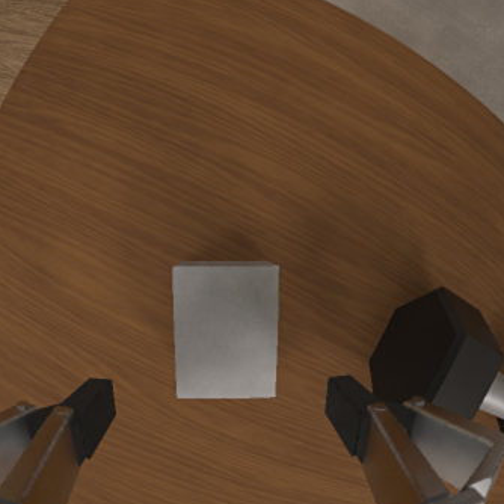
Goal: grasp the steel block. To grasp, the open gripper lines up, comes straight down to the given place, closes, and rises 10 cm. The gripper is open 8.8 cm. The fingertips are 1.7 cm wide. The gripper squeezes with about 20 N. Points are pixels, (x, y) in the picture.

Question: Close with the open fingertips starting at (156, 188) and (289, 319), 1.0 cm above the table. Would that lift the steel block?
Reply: No.
